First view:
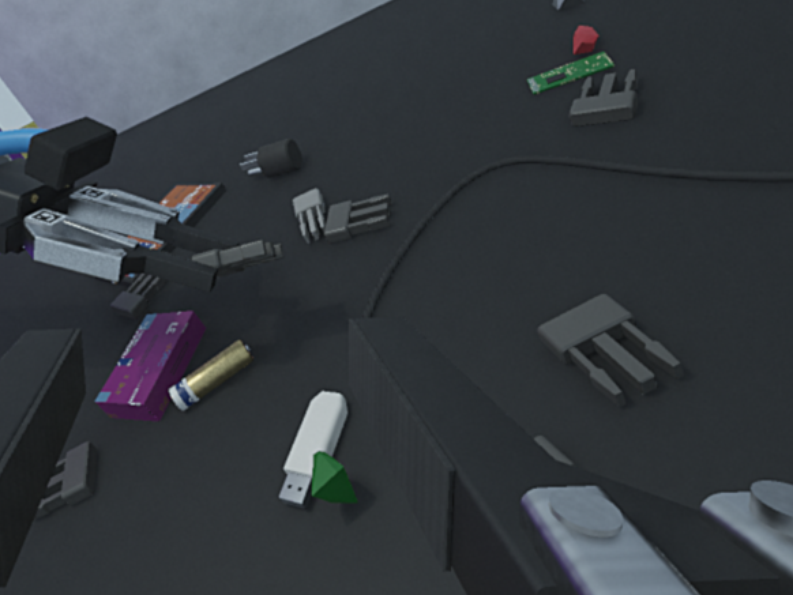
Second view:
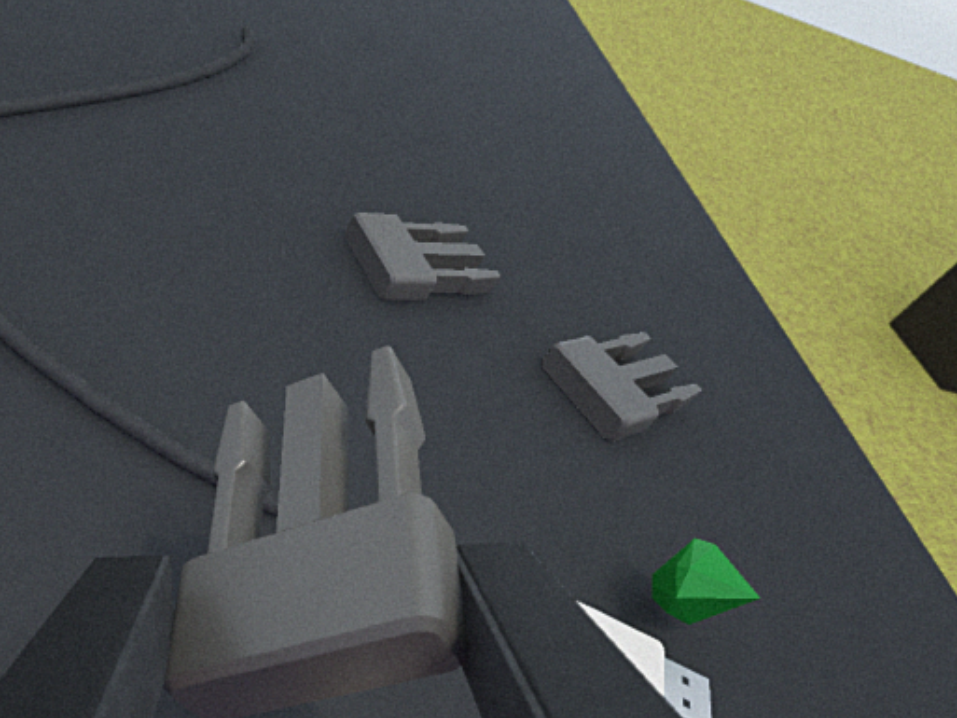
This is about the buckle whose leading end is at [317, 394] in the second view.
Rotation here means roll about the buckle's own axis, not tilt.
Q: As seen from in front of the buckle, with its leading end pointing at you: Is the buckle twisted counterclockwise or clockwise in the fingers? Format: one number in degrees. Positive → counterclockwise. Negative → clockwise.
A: -27
